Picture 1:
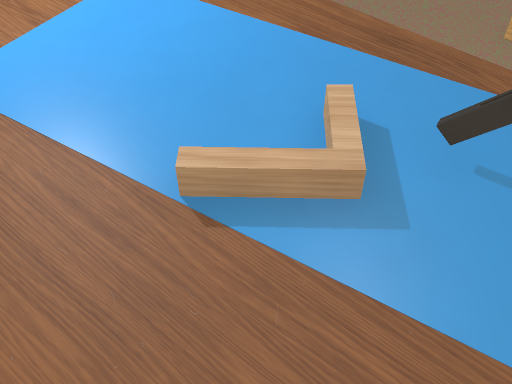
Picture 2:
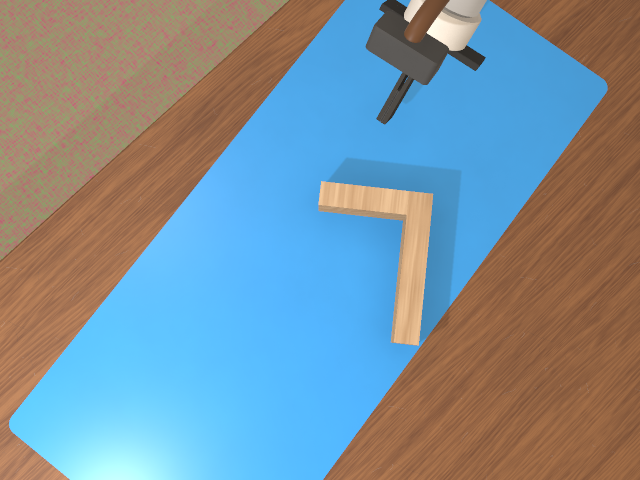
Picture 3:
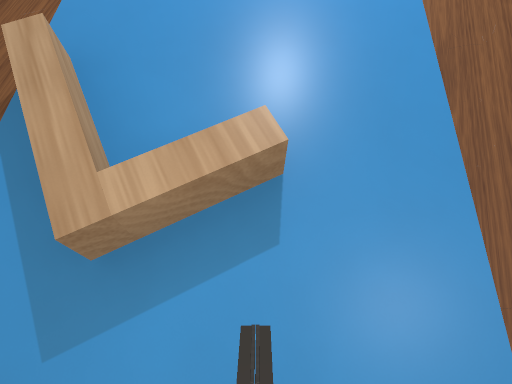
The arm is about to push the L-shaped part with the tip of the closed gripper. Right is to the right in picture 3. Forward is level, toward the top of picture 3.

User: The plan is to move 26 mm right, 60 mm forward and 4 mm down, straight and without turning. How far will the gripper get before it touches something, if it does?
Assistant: All the way

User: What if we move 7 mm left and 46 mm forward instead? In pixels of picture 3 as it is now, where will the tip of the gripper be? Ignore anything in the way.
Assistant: (238, 223)
